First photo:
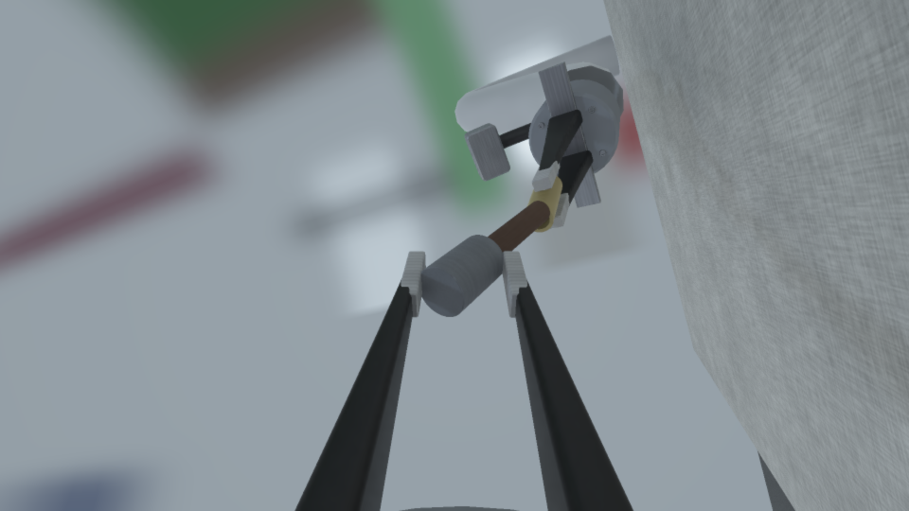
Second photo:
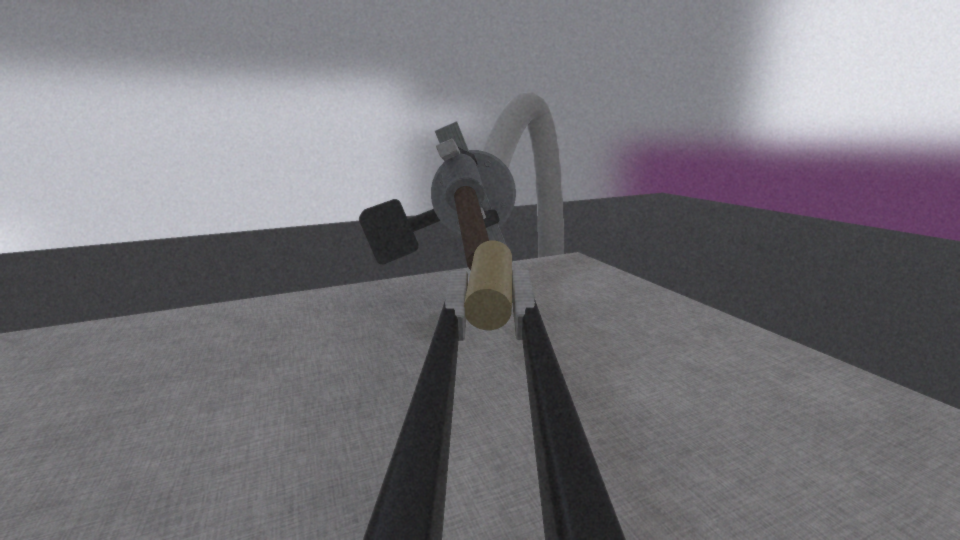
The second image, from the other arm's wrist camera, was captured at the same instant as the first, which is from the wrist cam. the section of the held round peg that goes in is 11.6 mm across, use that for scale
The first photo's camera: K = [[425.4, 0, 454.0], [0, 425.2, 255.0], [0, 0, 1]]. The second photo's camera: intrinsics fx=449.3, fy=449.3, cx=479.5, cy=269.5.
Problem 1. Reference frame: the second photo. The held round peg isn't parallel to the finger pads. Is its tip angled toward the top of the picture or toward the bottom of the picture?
Down
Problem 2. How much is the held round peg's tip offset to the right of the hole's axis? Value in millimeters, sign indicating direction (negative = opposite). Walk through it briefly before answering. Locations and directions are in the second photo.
Tip at (480, 261), hole at (492, 258)
Gap along the axis ≈ 1.8 mm
Pushed straight in, it lands at (480, 263)
Its miss has a component of 11.7 px to the left
Scale that way ≈ 2.44 px/mm
Offset = 11.7 / 2.44 = 4.8 mm
Final answer: -4.8
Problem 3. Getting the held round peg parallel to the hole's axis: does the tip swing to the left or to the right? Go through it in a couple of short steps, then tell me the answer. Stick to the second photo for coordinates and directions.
Tip at (480, 261)
50 mm back along its center line: (466, 203)
If it were straight, that would be at (487, 221)
The difference has a component of 22.1 px to the left
At about 1.97 px/mm, that's 22.1 / 1.97 = 11.2 mm
Its tail end leans asin(11.2 / 50) = 13° that way, so its tip points to the right
Final answer: Left
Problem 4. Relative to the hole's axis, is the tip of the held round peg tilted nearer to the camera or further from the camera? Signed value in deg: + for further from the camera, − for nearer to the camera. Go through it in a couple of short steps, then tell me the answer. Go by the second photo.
Tip at (480, 261)
50 mm back along its center line: (466, 203)
If it were straight, that would be at (487, 221)
The difference has a component of 16.6 px nearer to the camera
At about 1.88 px/mm, that's 16.6 / 1.88 = 8.8 mm
Its tail end leans asin(8.8 / 50) = 10° that way, so its tip points further from the camera
Final answer: 10
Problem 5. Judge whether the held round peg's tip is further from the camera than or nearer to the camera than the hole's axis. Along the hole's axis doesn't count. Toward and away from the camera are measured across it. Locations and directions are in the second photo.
Further
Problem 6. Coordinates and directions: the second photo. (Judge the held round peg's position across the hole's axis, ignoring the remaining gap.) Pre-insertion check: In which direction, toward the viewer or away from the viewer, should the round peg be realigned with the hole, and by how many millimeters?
Toward the viewer, 3.1 mm
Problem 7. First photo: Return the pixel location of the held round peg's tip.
(539, 211)
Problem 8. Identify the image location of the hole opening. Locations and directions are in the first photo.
(538, 219)
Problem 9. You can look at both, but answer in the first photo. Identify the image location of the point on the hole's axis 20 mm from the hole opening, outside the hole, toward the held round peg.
(532, 239)
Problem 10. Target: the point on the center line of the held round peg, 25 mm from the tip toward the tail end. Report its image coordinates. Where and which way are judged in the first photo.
(517, 229)
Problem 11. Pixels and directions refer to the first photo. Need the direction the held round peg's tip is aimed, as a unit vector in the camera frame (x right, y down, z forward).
[0.55, -0.40, 0.73]
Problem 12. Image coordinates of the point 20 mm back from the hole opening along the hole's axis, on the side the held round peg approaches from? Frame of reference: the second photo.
(494, 239)
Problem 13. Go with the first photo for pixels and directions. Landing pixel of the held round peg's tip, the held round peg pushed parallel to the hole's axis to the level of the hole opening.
(539, 209)
